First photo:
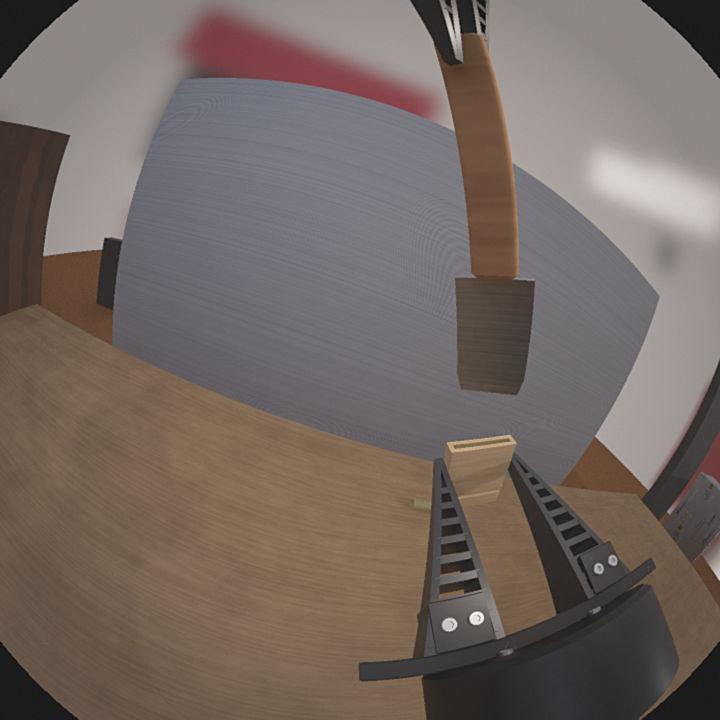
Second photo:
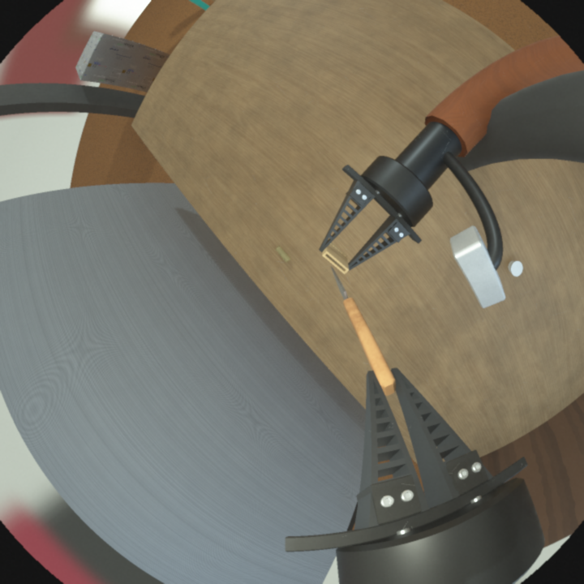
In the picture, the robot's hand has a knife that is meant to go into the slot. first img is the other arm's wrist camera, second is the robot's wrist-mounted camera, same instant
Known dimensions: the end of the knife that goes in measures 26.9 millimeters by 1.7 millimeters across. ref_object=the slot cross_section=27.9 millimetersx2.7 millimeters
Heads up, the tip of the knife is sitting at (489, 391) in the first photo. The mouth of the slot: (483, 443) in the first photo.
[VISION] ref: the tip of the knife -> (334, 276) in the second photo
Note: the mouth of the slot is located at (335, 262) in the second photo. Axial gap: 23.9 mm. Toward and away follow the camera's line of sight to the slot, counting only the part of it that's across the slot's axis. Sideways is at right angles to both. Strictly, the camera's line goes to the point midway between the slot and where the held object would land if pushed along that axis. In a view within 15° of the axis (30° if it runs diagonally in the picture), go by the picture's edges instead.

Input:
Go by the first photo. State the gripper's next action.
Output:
Tilt the knife's tail end 3 deg to the right and 14 deg away from the viewer, pivoting on its tip. Twist it 29 deg anticlockwise, as seen from its tail end. Move the knife 2.3 mm to the right and 2.1 mm toward the viewer. Then slide it straight in.
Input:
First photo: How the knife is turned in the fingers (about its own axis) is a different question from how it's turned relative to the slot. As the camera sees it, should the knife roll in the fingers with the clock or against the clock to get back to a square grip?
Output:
with the clock
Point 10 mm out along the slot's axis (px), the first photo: (487, 424)
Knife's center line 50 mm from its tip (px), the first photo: (494, 268)
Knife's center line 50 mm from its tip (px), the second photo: (350, 306)
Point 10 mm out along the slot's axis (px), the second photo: (336, 267)
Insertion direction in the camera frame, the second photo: [0.15, -0.55, 0.82]
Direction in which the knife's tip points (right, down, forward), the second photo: [-0.09, -0.53, 0.84]
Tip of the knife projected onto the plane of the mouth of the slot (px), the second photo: (334, 265)
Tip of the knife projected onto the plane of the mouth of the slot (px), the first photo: (478, 439)
